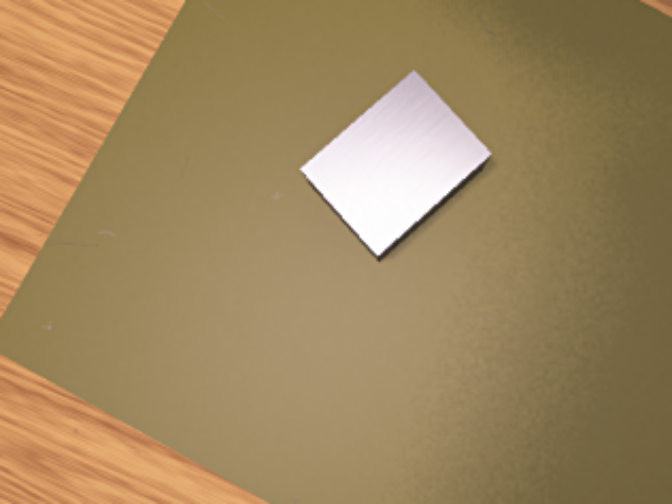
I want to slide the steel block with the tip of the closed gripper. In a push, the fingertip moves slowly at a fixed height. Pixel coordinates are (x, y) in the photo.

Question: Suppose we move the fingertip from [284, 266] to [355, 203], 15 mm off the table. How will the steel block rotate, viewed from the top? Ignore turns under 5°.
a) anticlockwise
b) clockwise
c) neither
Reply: c
